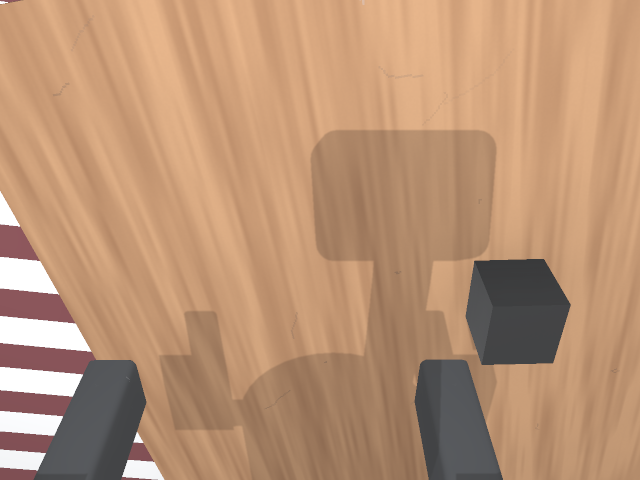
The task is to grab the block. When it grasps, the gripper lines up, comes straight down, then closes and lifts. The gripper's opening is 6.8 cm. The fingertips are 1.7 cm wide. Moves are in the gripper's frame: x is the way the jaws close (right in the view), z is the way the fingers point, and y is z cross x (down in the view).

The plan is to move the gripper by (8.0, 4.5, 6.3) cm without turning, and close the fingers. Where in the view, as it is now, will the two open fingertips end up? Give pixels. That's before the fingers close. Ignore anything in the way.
(411, 334) and (584, 334)

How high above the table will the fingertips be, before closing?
1.2 cm

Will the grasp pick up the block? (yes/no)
yes
